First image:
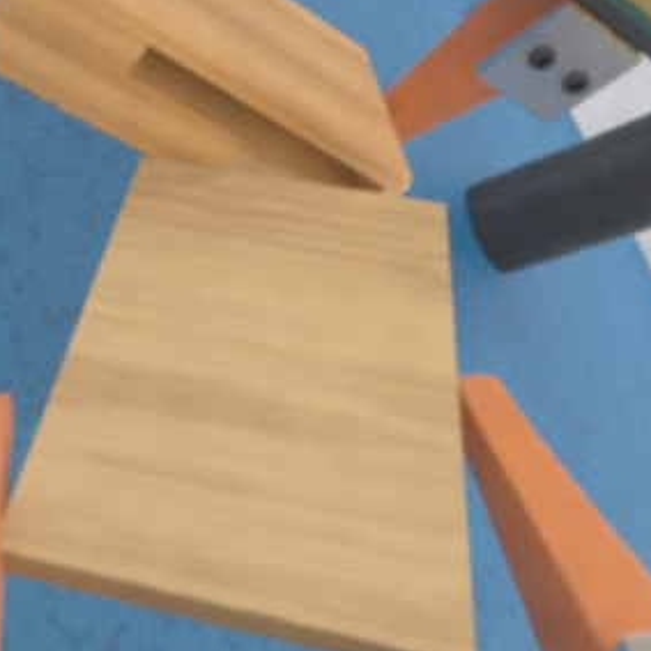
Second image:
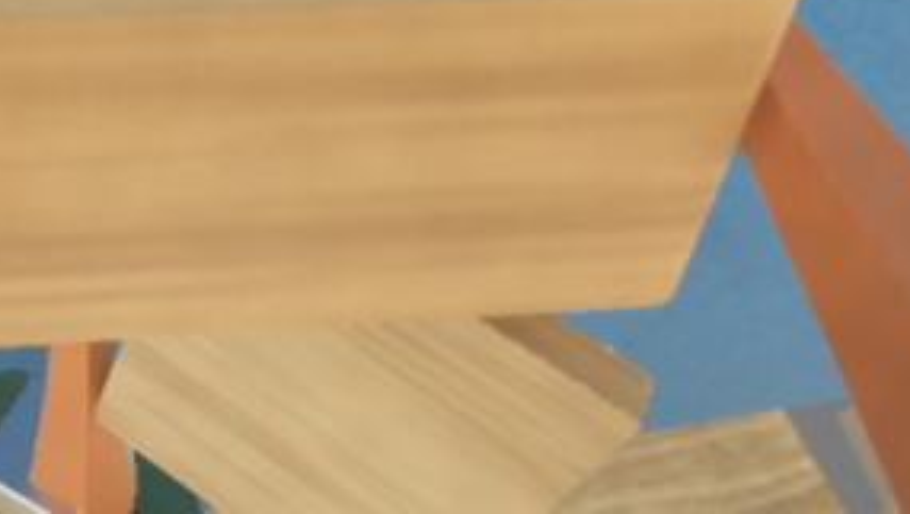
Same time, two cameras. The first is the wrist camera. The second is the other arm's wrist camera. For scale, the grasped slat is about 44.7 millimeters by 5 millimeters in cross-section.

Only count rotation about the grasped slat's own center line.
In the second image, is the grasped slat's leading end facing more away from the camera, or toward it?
toward
